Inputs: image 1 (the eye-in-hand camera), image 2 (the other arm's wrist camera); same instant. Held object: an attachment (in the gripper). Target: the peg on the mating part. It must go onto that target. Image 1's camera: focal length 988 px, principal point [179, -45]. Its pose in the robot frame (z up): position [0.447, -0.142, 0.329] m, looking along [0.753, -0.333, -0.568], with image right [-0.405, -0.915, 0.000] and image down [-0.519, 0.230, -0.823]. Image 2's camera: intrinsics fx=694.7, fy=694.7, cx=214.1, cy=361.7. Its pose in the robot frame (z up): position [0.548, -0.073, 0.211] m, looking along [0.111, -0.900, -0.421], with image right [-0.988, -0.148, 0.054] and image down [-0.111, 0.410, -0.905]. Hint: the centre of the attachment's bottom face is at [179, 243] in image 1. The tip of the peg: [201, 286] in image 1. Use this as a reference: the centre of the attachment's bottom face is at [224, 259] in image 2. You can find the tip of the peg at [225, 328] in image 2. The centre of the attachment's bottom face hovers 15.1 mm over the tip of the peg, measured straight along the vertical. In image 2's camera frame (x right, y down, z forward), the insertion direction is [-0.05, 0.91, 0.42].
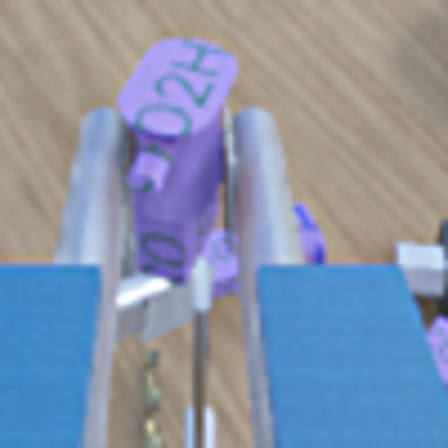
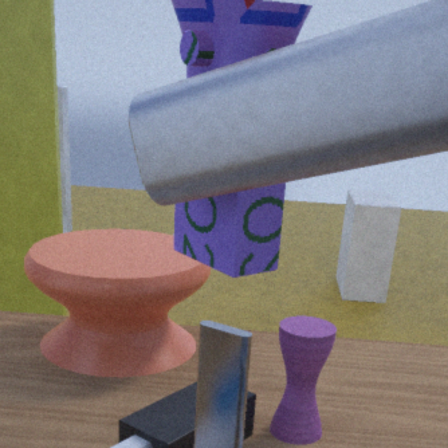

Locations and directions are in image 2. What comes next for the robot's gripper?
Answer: Twist the attachment 22° anticlockwise, as seen from its tail end. Shift the attachment 1.2 mm to the right and 4.7 mm away from the viewer. Then guide it straight on.

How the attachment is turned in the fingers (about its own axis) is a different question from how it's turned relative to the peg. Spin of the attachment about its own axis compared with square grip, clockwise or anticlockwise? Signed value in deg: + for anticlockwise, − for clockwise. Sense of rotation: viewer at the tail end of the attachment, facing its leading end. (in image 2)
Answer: -22
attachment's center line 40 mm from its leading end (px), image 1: [179, 89]
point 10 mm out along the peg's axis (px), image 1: [202, 254]
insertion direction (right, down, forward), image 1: [0.00, 0.82, 0.57]
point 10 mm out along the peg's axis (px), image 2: [229, 279]
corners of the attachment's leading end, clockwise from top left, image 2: [171, 250], [216, 243], [279, 270], [233, 278]
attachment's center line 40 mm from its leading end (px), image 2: [239, 10]
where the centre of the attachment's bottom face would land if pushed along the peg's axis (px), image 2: [219, 337]
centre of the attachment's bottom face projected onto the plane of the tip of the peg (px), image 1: [179, 292]

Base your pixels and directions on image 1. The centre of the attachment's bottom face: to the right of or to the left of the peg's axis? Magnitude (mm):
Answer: left, 4.6 mm

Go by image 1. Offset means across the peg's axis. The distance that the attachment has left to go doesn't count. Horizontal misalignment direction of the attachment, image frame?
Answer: left
